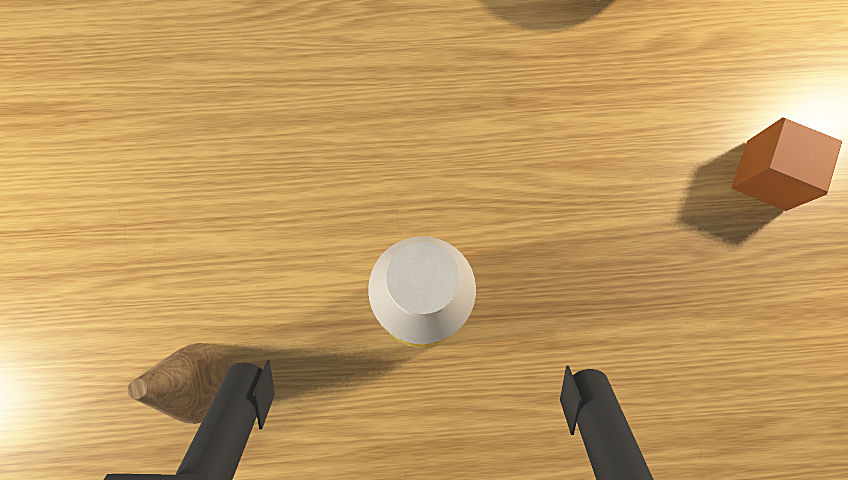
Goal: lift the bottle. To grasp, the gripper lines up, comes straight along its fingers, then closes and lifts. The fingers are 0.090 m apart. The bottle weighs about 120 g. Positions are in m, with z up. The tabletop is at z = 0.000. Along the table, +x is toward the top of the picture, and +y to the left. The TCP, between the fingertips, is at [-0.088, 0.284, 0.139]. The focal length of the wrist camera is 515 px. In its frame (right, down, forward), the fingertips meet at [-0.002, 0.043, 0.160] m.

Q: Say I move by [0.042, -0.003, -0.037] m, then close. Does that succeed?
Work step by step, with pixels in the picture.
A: Open fingertips: [313, 263] and [539, 268]
Their height above the table: 0.102 m
Way in: clear.
The fingers overlap it by 0.014 m from their tips.
Width at the pads: 0.027 m
Once gripped, the pads press on it head-on.
Weight: about 120 g
Center of mass: [421, 296]
The pads can hold that.
Answer: Yes

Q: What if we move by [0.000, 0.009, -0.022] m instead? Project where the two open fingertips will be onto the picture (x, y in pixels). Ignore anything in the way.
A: [263, 375] and [520, 380]

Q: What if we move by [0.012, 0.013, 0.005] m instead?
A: [228, 337] and [523, 342]
